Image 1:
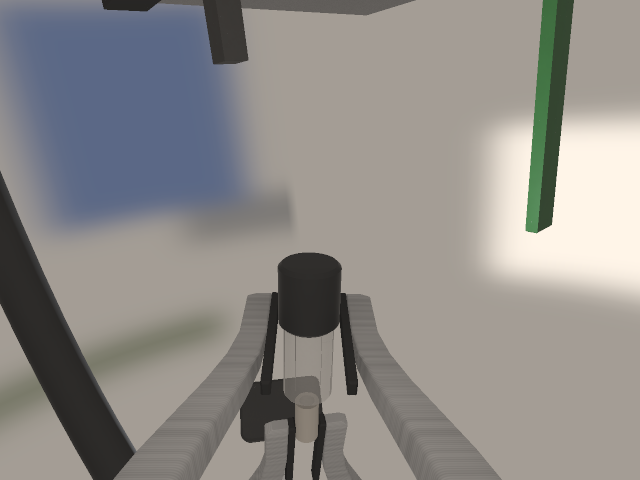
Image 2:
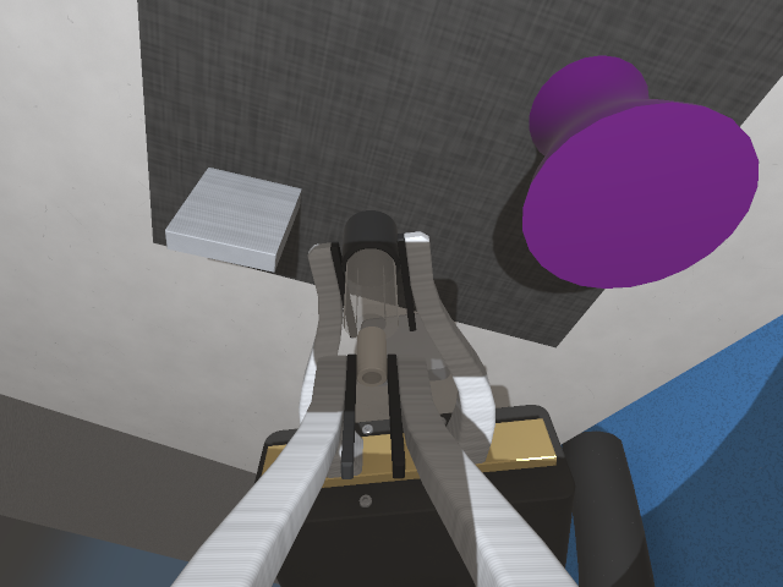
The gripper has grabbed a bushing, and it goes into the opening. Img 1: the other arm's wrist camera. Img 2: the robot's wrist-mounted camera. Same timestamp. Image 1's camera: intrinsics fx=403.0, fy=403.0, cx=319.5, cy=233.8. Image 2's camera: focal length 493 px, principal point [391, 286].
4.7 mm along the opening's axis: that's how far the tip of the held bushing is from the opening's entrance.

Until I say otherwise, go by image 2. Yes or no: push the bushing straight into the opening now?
Yes. It's lined up and straight, so push it straight in.

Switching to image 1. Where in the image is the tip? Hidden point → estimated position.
[307, 400]

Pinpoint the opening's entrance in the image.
[307, 388]

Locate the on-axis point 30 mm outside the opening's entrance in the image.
[306, 459]

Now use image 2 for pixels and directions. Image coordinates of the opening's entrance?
[371, 323]

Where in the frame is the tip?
[371, 336]

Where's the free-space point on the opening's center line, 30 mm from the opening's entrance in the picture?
[371, 416]

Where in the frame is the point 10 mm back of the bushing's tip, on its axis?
[371, 365]

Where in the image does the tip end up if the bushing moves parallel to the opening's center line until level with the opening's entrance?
[371, 324]

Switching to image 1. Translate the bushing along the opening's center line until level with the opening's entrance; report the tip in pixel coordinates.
[307, 388]
